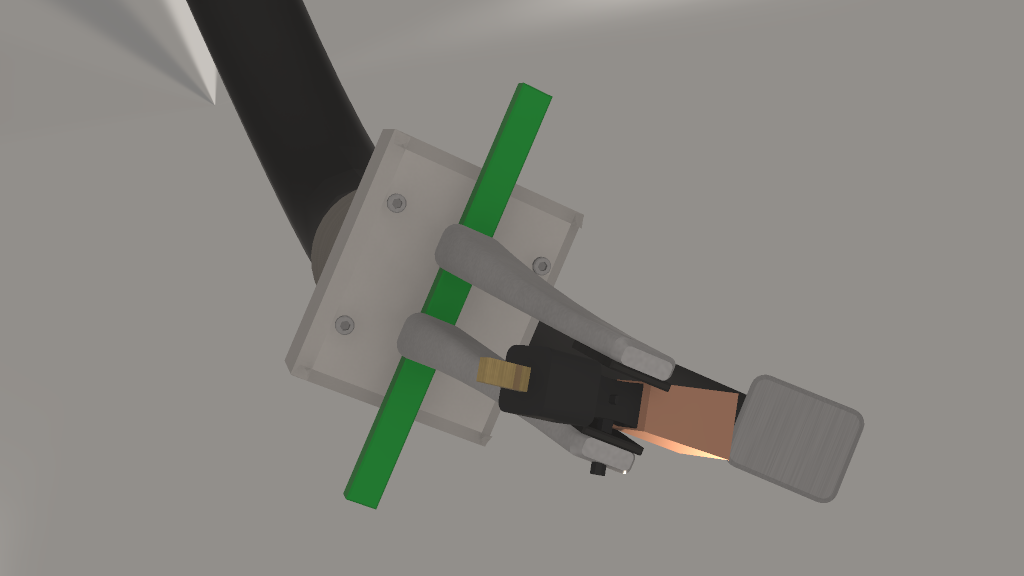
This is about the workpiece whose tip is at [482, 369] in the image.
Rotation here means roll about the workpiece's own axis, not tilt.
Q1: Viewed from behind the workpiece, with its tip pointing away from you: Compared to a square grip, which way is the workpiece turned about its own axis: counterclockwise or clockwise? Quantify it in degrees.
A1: Clockwise, 15.8°
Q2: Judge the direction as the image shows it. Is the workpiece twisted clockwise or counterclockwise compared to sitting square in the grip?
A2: Counterclockwise
